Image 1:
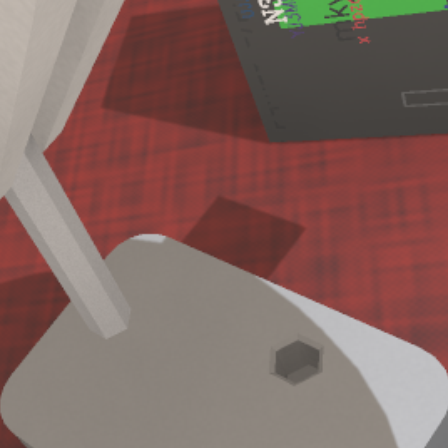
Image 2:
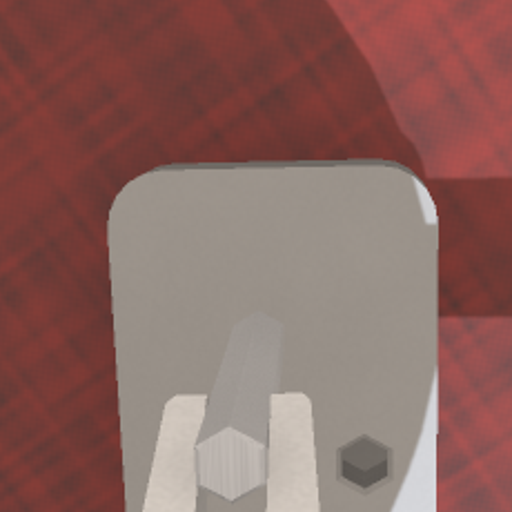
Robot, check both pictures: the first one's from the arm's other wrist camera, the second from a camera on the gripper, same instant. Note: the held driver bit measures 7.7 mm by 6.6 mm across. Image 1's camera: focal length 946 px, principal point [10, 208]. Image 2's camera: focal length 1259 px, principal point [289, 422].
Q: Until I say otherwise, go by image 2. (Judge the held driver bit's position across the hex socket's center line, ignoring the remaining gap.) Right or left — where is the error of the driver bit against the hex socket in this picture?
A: Left
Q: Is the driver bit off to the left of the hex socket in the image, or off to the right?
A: It's off to the left.
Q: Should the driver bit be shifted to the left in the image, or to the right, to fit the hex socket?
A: It should be shifted to the right.
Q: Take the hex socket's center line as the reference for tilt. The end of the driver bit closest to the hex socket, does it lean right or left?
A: It leans left.
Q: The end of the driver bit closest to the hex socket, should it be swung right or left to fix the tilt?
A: It should be swung right.
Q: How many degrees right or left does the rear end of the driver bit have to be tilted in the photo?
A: 2° left.
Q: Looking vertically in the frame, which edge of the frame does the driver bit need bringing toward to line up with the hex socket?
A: The bottom edge
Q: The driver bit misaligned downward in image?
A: No
